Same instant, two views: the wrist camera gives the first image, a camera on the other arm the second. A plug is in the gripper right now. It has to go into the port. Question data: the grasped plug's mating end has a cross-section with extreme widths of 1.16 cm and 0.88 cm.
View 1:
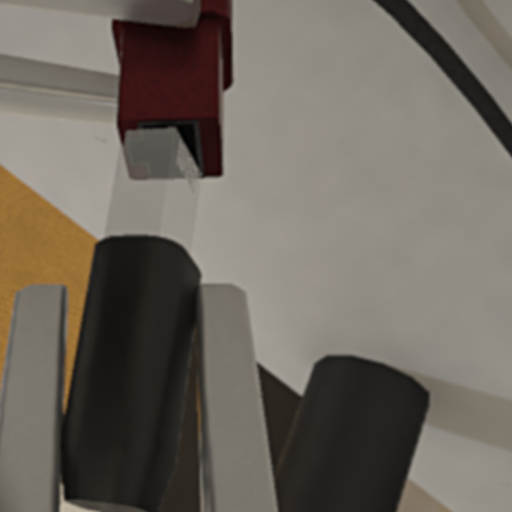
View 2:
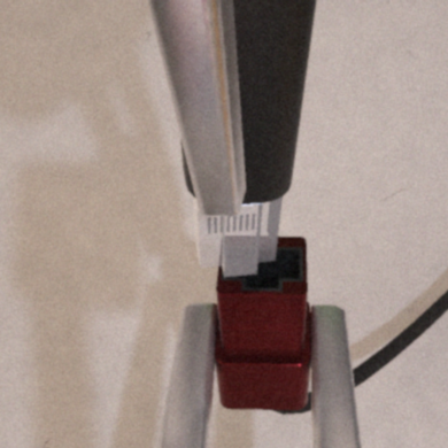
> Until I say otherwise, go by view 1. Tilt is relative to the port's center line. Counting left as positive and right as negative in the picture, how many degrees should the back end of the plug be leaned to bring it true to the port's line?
-6°
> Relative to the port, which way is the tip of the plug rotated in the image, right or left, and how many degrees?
Right, 6 degrees
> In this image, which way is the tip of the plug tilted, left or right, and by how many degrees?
Right, 6 degrees
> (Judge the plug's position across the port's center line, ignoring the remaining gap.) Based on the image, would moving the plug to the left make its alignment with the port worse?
Yes
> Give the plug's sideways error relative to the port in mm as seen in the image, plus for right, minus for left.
-0.9 mm
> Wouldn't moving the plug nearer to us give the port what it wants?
No
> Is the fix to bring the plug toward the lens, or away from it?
Away from the lens, 4.4 mm.
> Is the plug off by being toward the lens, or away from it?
Toward the lens, 4.4 mm.
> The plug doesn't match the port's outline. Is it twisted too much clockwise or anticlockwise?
anticlockwise
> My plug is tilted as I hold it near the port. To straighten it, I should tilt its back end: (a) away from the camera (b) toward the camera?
b
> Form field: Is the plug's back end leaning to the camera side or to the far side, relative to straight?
The back end leans 5° to the far side.
